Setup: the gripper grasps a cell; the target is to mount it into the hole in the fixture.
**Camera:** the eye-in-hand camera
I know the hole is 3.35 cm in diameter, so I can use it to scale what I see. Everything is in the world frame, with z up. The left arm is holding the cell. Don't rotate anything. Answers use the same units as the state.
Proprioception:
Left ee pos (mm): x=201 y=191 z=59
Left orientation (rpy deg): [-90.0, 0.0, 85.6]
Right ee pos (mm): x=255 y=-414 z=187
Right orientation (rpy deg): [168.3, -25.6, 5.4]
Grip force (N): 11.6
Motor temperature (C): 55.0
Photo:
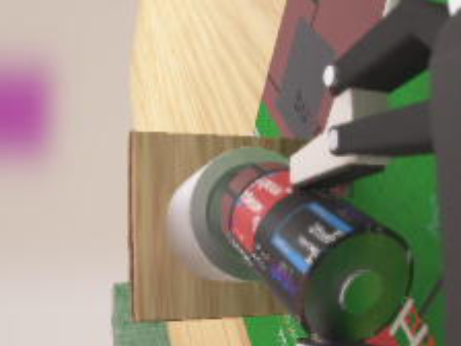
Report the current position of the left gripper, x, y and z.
x=201 y=191 z=59
